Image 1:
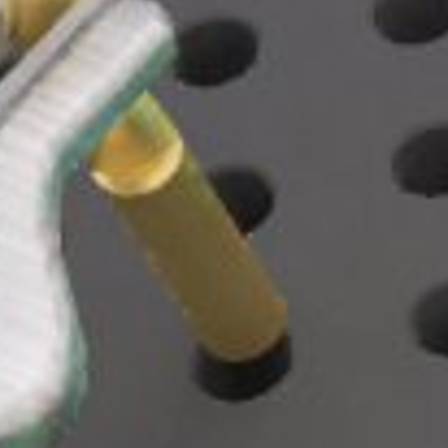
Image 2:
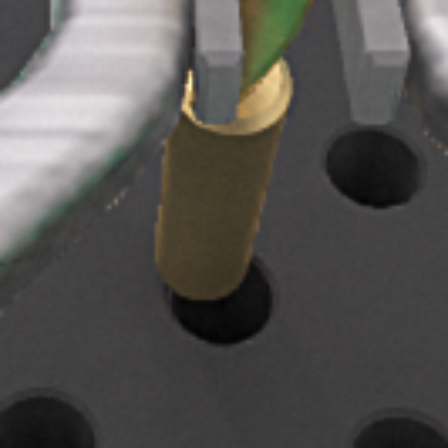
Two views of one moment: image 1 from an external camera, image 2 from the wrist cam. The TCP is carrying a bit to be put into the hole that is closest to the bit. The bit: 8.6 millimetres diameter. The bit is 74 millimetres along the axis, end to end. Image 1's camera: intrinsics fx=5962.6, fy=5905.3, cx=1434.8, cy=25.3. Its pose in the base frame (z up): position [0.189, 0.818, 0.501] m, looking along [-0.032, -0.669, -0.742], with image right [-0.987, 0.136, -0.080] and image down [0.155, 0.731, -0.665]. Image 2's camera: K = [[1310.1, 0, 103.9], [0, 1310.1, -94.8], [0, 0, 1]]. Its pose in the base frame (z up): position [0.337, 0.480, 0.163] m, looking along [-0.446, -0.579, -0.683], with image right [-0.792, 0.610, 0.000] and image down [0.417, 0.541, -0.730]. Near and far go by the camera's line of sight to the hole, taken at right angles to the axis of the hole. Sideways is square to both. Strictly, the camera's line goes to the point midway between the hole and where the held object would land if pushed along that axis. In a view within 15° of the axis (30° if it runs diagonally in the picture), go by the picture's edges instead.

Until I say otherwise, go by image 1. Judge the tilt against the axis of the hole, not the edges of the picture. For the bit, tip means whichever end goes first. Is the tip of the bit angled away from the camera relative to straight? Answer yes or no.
yes
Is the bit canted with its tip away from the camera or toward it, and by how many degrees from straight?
Tip away from the camera, 6°
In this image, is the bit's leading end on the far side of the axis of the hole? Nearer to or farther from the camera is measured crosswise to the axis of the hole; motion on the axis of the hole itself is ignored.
yes
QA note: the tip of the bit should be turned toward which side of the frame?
Left
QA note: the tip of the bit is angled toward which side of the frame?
Right
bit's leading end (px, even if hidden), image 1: (246, 327)
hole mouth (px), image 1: (241, 361)
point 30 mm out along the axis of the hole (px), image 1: (168, 163)
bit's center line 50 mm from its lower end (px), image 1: (72, 55)
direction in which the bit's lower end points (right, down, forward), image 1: [0.15, 0.54, 0.83]
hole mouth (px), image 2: (221, 293)
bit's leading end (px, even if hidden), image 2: (201, 258)
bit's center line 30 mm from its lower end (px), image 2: (229, 96)
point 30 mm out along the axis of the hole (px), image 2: (245, 81)
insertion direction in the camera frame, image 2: [0.00, 0.73, 0.68]
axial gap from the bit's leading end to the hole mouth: 0.7 mm
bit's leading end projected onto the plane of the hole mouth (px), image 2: (200, 262)
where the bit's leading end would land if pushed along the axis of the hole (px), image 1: (247, 332)
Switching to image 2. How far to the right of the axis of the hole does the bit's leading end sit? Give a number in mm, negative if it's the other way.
-2.2
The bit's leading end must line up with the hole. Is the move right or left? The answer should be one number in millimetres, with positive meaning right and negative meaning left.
2.2
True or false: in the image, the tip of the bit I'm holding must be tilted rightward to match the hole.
True
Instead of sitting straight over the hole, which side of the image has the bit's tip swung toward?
Left
